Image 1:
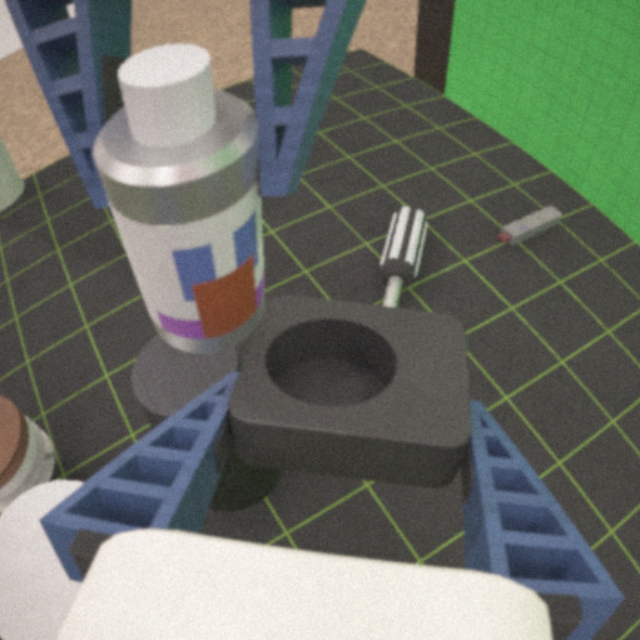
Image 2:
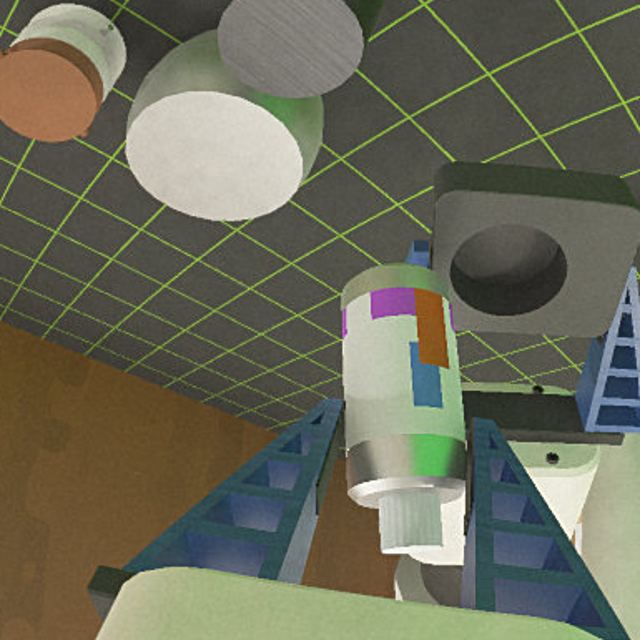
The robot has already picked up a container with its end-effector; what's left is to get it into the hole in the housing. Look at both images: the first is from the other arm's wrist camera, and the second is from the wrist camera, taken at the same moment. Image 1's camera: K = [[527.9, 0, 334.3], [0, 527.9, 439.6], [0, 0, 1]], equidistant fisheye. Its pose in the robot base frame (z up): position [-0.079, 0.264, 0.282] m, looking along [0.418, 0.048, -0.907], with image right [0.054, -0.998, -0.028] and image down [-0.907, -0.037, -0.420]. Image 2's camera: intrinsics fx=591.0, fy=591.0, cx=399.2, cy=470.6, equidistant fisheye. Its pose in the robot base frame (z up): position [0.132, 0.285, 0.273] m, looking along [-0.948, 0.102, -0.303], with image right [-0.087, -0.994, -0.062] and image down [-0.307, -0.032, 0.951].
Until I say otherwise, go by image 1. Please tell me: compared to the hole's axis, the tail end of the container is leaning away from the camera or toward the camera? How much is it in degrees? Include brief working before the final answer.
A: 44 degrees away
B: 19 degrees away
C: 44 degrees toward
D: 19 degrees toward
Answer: If it were straight, the container would be seen about 55° from end-on
It's seen about 36° from end-on
Its tail end leans 55 - 36 = 19° toward the camera, so its leading end points away from the camera
So: D

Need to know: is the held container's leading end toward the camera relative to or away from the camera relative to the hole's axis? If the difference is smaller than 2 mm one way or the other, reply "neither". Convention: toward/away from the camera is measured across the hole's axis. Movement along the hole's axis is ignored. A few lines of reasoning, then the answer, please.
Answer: Image 1: leading end at (208, 308), hole at (331, 358)
Image 2: leading end at (395, 288), hole at (509, 272)
Let g be the gap along the axis, d the offset away from image 1's camera, and s the offset to the right in image 1
s ≈ -30.3 mm
In image 1 it looks 11.8 mm out along the axis: 0.75 g + 0.66 d + 0.1 s = 11.8
In image 2 it looks -0.5 mm out along the axis: 0.62 g - 0.78 d = -0.5
Solving: g = 11.3 mm, d = 9.6 mm
So: away
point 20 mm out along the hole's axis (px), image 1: (334, 294)
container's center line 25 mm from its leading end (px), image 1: (195, 242)
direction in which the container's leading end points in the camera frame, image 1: [-0.08, 0.35, 0.93]
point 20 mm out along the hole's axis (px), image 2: (516, 319)
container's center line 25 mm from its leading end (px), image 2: (401, 373)
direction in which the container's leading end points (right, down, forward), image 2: [-0.06, -0.97, 0.25]
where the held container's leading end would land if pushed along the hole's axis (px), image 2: (397, 263)
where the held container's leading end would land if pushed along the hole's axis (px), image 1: (213, 342)
